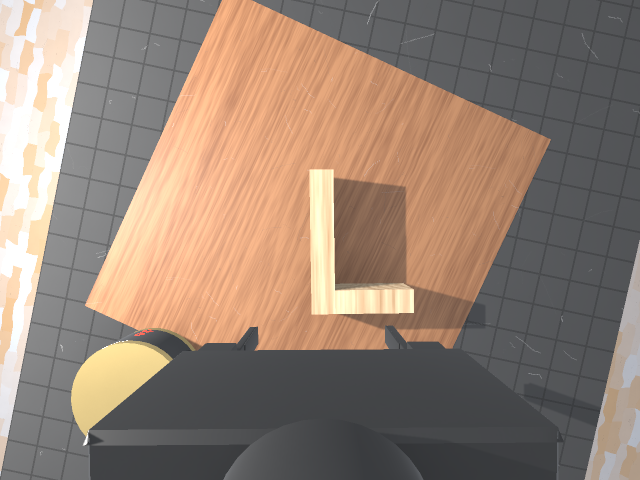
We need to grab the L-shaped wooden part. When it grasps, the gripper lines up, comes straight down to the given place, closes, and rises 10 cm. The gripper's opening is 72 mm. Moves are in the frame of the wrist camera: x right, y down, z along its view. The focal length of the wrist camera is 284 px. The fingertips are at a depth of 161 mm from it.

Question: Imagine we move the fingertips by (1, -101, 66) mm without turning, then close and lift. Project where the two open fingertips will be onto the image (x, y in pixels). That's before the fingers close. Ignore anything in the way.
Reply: (277, 181) and (367, 180)

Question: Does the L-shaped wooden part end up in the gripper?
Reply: Yes.
